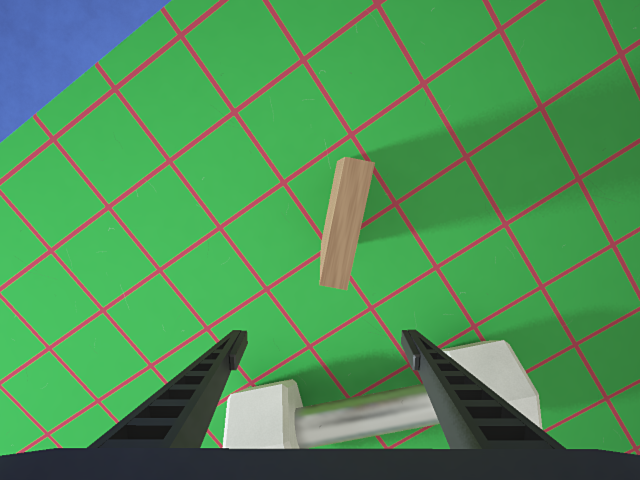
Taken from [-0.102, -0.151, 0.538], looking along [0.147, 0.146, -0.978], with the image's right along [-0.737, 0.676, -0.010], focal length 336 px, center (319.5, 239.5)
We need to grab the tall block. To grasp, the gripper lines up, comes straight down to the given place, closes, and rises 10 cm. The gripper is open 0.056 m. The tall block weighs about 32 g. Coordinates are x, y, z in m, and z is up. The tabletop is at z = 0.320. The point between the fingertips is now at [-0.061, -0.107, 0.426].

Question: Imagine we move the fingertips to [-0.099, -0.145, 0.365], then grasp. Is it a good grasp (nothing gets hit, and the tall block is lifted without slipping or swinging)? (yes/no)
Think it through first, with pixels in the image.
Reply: Open fingertips: [272, 181] and [382, 181]
Their height above the table: 0.045 m
Way in: clear.
The fingers overlap it by 0.036 m from their tips.
Width at the pads: 0.015 m
Once gripped, the pads press on it head-on.
Weight: about 32 g
Center of mass: [341, 213], 0.018 m horizontally from the middle of where it's gripped
The pads can hold that.
Answer: yes

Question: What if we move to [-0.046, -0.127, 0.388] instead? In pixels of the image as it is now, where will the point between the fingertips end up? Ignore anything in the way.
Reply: [271, 289]

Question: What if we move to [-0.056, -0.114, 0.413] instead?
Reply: [303, 318]

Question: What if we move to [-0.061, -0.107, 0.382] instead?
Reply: [324, 293]

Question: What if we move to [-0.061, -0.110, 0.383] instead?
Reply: [319, 289]

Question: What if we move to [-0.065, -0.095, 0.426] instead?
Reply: [353, 352]

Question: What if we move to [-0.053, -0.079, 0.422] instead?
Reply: [356, 394]

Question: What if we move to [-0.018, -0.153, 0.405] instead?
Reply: [174, 301]

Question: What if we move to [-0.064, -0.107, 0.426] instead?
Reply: [329, 332]
